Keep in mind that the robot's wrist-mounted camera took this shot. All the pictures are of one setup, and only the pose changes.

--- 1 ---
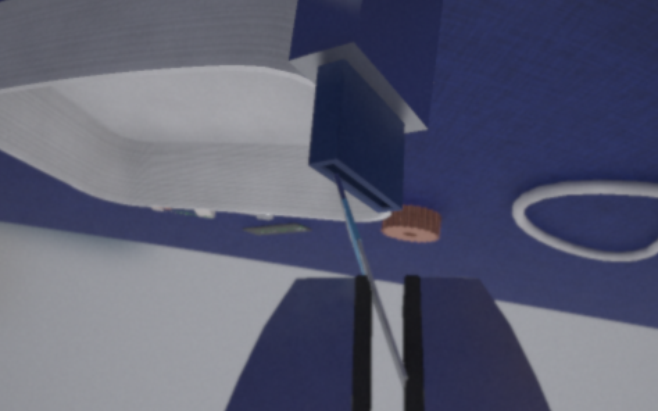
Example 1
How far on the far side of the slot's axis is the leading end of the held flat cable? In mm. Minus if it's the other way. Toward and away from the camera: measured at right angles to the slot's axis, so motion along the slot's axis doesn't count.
-1.4
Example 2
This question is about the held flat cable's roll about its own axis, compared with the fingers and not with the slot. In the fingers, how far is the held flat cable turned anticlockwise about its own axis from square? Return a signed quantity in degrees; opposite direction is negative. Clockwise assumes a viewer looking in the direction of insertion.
3
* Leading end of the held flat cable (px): (343, 205)
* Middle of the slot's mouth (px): (360, 189)
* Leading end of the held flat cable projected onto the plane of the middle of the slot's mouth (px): (344, 185)

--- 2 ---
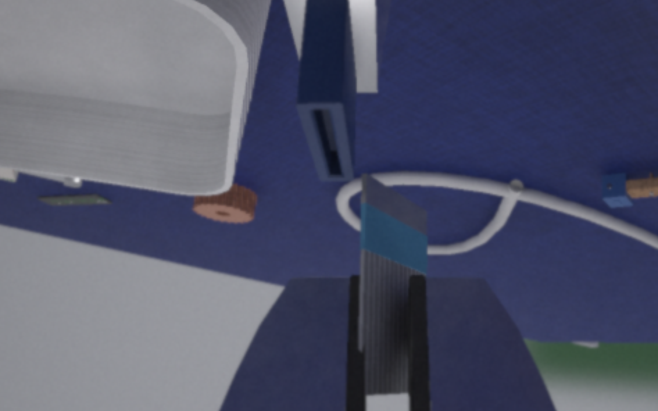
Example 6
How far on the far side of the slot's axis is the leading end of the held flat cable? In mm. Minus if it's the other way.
12.8
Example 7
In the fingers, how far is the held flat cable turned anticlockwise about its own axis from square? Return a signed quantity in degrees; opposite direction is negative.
30
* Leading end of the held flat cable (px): (397, 194)
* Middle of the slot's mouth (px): (329, 148)
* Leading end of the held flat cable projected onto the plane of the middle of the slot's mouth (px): (397, 186)

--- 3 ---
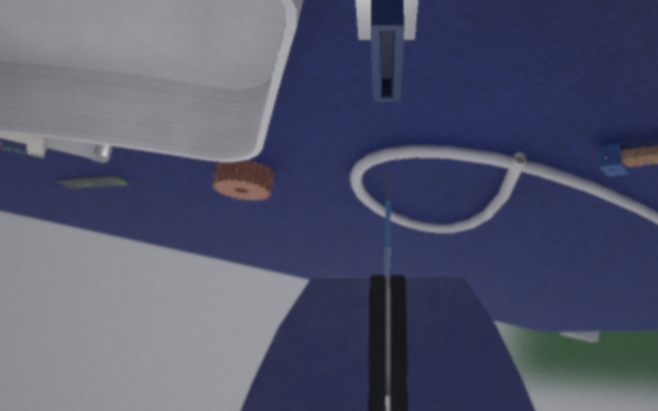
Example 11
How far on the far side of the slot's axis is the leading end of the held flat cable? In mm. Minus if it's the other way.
0.0
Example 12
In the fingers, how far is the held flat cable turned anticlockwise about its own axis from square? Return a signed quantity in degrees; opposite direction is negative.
0
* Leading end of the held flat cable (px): (387, 194)
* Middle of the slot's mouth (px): (387, 67)
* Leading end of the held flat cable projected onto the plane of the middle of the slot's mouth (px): (387, 67)

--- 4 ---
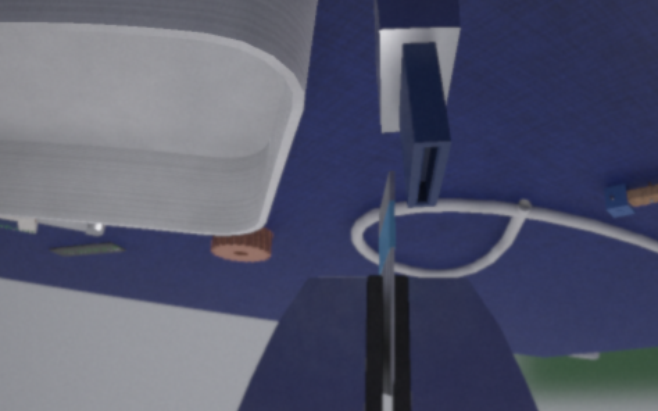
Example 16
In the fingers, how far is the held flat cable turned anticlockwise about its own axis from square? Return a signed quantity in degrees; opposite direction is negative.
-5
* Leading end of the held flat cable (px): (386, 194)
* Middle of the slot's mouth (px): (426, 179)
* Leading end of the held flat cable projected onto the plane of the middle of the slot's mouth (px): (385, 182)
